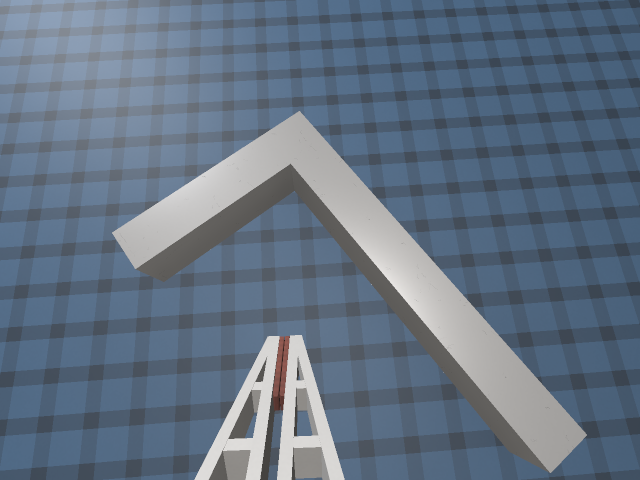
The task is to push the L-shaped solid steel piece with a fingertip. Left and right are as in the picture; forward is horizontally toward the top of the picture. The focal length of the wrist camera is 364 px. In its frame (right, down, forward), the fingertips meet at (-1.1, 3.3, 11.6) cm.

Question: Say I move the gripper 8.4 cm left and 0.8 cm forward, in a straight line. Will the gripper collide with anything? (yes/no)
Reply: no
